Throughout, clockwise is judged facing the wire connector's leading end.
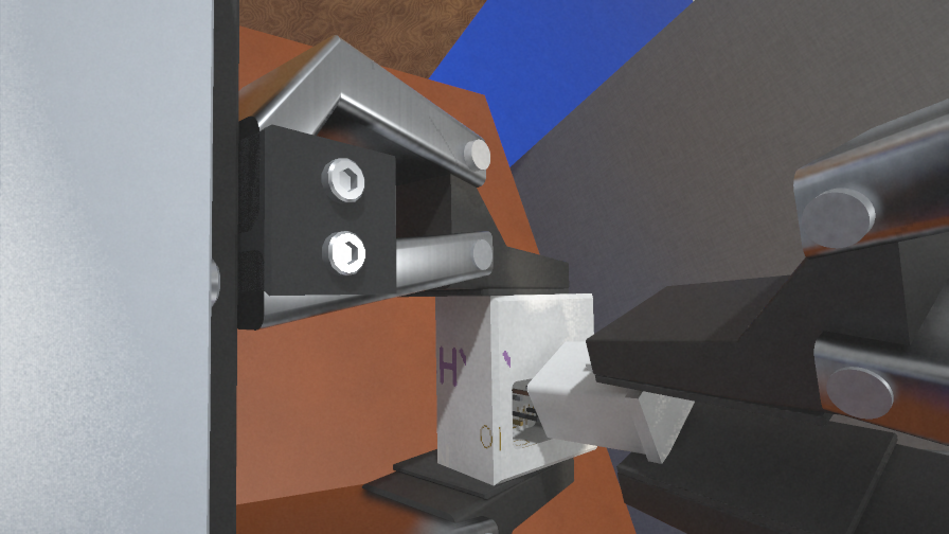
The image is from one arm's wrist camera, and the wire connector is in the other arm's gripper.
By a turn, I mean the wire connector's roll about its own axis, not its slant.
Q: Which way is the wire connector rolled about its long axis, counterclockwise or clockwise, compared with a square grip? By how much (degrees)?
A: 9° clockwise
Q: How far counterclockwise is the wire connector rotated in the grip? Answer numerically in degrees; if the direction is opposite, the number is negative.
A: -9
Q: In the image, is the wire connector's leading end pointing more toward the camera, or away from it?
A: Away
